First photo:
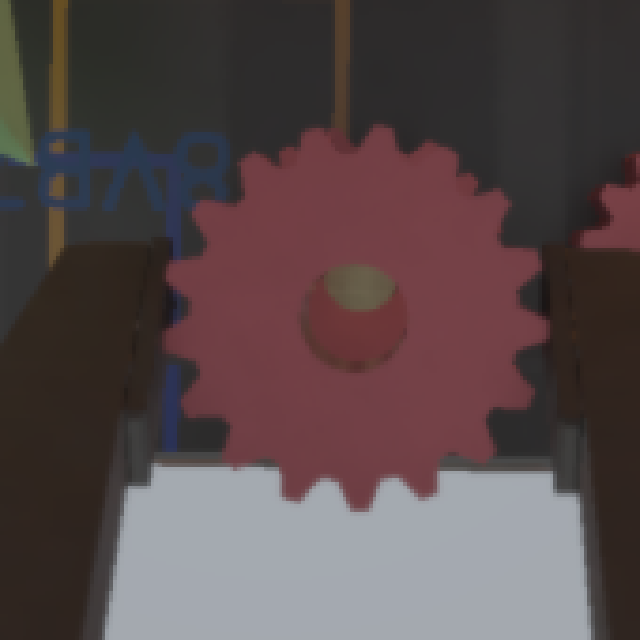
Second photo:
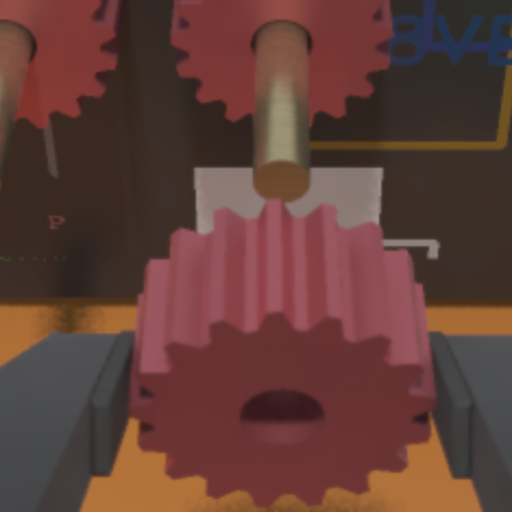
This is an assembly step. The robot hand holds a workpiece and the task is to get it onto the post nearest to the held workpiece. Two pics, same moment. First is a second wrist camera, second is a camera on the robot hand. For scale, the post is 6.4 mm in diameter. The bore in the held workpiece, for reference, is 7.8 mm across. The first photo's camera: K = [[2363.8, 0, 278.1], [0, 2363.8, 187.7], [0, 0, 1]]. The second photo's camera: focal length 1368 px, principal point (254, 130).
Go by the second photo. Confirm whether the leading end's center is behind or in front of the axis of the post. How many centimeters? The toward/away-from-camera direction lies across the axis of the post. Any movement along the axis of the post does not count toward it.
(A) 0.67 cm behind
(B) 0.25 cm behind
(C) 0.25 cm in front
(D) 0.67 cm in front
C
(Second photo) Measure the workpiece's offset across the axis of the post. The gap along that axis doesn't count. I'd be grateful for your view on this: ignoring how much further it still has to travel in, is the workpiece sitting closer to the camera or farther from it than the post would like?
closer
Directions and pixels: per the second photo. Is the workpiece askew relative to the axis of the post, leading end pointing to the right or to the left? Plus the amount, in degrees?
1 deg left
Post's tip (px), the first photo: (360, 273)
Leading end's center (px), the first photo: (358, 311)
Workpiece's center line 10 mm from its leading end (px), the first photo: (355, 316)
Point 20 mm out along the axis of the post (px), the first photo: (357, 279)
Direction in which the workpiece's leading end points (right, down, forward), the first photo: [0.06, 0.02, 1.00]
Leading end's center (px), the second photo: (280, 303)
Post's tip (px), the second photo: (281, 182)
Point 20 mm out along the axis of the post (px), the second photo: (281, 316)
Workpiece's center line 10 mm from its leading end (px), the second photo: (281, 382)
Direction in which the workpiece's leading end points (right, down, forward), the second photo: [0.01, -0.64, 0.77]
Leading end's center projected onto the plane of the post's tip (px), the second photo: (281, 165)
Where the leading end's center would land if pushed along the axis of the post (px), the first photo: (360, 302)
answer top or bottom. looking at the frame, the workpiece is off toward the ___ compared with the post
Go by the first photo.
bottom
